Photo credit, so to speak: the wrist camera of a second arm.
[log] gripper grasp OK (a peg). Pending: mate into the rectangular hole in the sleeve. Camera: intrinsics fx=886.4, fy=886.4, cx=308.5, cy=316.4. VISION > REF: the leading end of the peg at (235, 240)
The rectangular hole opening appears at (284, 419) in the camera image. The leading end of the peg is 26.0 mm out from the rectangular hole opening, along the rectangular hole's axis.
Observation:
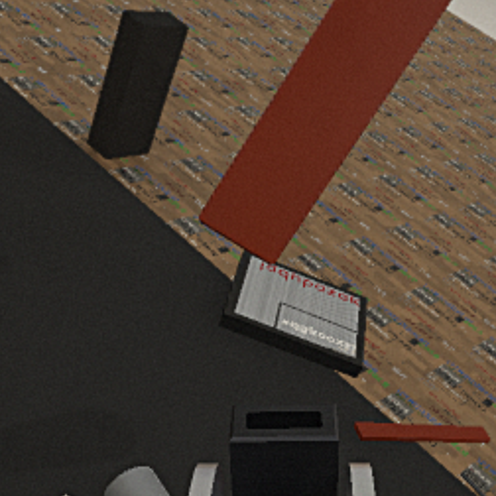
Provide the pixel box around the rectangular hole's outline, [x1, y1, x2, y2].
[245, 411, 322, 429]

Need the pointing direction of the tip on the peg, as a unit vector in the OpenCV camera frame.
[-0.55, 0.78, 0.30]

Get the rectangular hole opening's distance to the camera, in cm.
10.9 cm

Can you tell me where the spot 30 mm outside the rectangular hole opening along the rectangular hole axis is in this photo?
(280, 189)

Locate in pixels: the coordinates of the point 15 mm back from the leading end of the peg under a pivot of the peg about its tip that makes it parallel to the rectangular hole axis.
(229, 97)

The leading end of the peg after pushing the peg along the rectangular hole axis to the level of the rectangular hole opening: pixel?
(244, 439)

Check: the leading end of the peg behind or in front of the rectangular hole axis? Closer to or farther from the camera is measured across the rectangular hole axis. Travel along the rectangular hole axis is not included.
in front

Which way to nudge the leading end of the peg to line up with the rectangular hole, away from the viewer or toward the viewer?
away

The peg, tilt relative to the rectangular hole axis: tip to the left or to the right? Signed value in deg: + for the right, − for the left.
-34

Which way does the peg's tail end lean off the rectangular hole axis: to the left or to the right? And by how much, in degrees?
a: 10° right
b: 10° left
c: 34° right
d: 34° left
c

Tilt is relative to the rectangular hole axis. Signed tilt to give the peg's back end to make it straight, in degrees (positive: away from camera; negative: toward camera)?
-7°

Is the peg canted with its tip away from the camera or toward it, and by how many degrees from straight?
Tip toward the camera, 7°
